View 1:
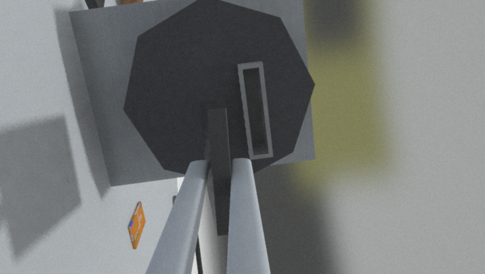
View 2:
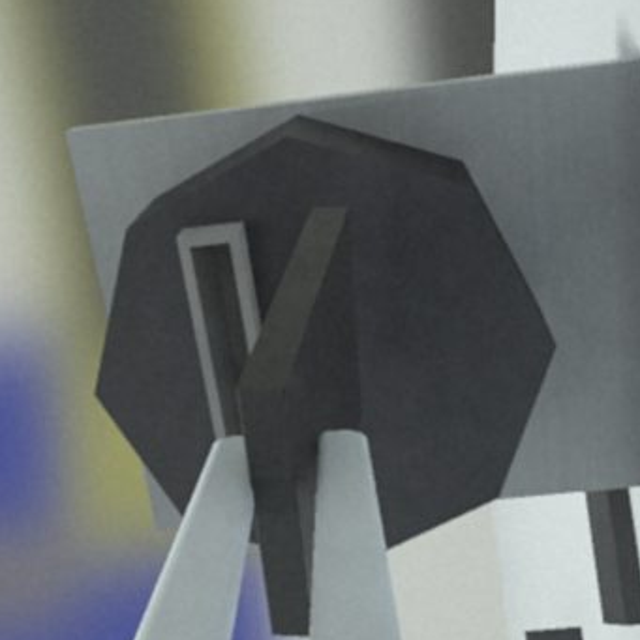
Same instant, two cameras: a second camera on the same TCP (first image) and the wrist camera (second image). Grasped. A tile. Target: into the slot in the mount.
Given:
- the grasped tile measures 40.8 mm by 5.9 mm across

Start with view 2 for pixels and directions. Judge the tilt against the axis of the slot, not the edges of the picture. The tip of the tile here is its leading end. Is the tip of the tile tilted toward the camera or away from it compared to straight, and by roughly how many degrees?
Toward the camera, 10°

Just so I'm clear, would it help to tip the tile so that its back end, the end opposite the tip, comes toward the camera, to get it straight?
Yes

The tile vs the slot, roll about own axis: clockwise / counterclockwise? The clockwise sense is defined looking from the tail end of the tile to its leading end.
clockwise

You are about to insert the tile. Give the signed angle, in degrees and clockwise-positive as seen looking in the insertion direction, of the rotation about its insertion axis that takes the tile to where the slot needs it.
-4°

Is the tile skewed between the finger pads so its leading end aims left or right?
right

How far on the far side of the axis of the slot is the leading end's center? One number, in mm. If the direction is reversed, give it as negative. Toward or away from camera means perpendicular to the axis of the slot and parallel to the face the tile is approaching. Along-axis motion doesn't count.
-17.1

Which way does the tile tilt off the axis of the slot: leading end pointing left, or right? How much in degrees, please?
right, 3°

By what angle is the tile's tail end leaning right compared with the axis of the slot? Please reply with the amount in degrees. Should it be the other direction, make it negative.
-3

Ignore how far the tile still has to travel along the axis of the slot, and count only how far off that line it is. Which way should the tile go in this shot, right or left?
It should go left.

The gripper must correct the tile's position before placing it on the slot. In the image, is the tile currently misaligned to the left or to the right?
To the right
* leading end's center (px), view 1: (209,145)
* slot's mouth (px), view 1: (256,112)
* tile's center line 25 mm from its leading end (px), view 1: (214,155)
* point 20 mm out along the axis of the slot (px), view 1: (259,123)
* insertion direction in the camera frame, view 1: [-0.04, -0.28, 0.96]
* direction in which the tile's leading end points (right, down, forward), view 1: [-0.14, -0.13, 0.98]
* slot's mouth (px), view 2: (228,350)
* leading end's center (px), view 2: (338,315)
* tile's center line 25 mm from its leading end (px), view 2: (316,390)
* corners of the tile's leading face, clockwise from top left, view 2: (312,207), (347,206), (362,412), (330,412)
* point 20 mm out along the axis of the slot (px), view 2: (213,392)
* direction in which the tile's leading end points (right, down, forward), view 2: [0.13, -0.52, 0.84]
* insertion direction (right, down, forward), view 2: [0.03, -0.39, 0.92]
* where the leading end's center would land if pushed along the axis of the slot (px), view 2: (341,292)
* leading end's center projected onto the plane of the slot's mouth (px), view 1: (210,137)

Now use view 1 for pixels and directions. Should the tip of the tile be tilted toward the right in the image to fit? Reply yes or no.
yes

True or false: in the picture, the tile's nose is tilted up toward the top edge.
False

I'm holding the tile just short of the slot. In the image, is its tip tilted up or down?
Down
